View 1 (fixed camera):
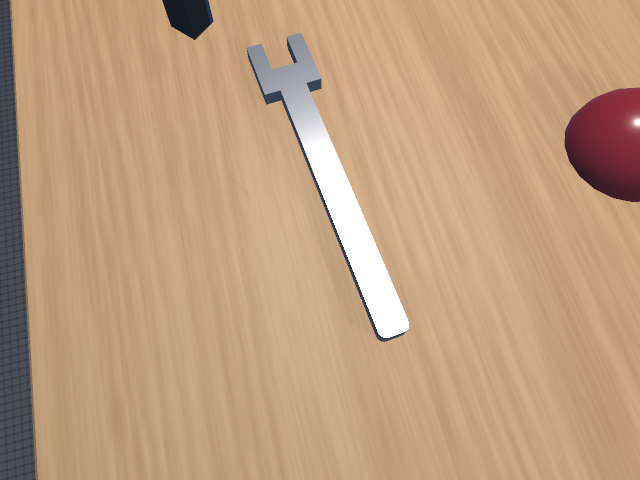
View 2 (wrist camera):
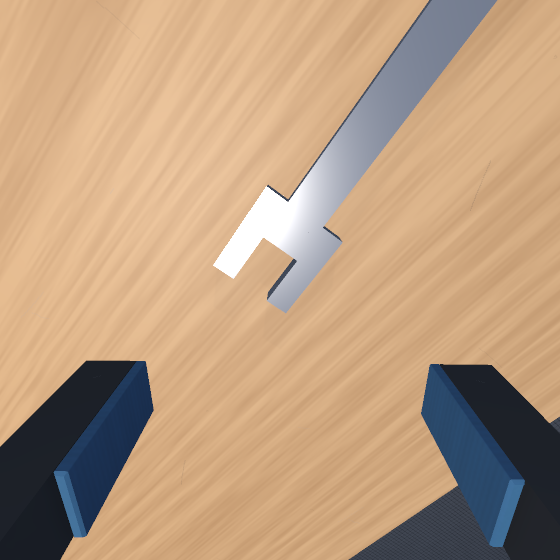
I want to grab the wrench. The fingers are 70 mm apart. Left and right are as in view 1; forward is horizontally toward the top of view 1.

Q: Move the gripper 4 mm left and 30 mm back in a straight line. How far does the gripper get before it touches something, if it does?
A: All the way
